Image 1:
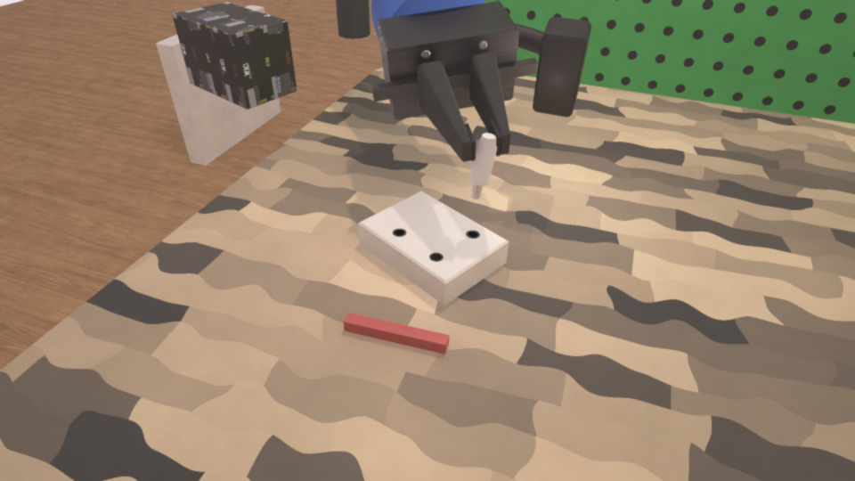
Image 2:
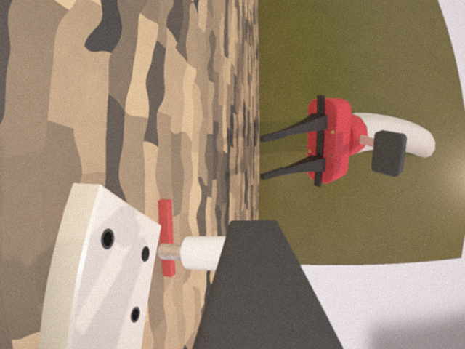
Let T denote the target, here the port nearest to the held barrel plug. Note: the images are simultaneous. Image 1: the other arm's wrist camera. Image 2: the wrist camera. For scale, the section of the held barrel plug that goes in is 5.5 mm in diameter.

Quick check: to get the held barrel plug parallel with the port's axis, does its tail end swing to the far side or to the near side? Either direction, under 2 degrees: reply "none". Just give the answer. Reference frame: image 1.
Near side

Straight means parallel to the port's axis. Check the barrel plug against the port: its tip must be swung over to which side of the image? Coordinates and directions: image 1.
Right

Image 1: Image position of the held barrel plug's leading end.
[475, 197]

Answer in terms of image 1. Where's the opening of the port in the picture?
[473, 234]

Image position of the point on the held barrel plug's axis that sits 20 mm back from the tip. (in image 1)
[482, 166]

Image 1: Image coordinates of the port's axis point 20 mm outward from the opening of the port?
[475, 206]

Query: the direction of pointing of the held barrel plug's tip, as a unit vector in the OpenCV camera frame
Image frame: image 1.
[-0.14, 0.80, 0.58]

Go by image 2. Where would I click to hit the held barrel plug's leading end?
[160, 251]

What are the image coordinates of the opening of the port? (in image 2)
[107, 239]

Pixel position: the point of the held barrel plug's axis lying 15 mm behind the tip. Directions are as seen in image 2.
[199, 253]

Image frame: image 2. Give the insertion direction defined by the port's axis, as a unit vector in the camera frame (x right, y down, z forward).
[-0.97, -0.01, 0.23]

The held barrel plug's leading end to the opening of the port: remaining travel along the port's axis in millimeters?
25 mm

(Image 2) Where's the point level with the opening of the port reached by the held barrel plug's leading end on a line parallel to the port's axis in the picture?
[106, 241]

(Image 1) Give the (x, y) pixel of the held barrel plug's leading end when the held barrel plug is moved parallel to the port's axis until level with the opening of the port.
[471, 233]
